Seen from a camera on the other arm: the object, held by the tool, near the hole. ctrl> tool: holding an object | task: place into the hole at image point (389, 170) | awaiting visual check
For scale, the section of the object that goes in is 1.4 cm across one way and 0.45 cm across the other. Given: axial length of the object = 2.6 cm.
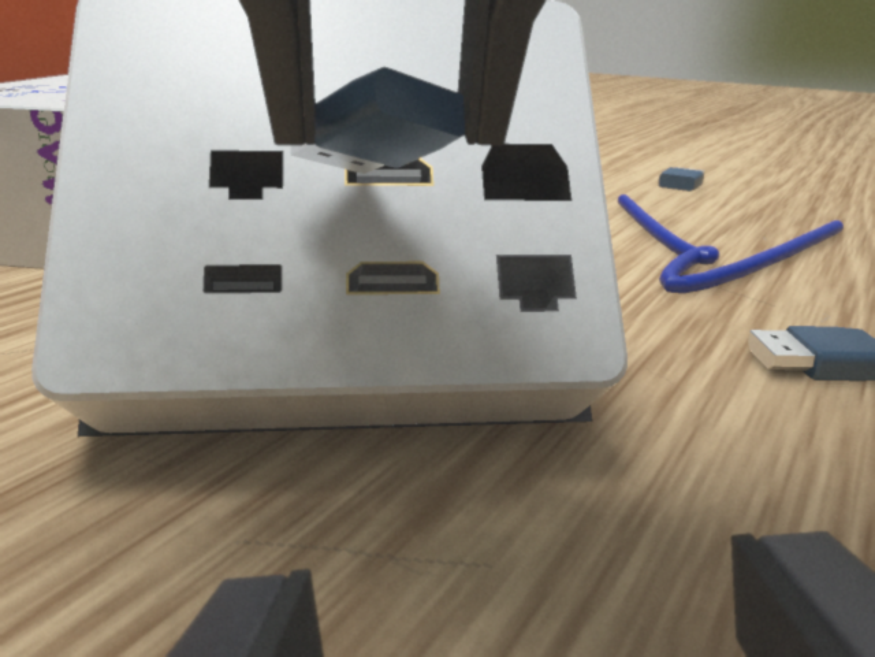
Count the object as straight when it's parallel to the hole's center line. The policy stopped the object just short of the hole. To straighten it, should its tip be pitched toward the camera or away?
Its tip should be pitched toward the camera.
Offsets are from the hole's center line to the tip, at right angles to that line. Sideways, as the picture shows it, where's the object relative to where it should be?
Too far left
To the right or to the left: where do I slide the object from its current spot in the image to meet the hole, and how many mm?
To the right, 10 mm
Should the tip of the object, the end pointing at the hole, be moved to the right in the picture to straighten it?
Yes
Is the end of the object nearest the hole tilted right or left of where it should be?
left
